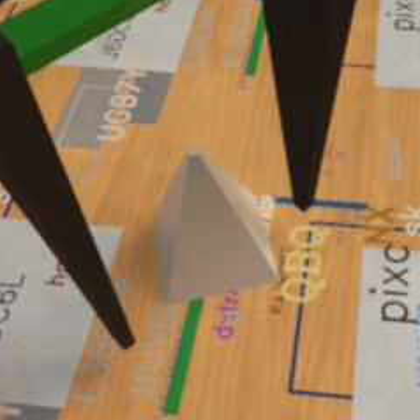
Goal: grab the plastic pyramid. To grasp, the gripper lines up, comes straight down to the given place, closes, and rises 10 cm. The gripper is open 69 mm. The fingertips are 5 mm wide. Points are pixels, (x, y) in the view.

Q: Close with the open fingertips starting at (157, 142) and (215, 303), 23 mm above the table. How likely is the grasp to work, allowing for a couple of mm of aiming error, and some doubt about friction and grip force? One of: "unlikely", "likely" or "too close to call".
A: likely
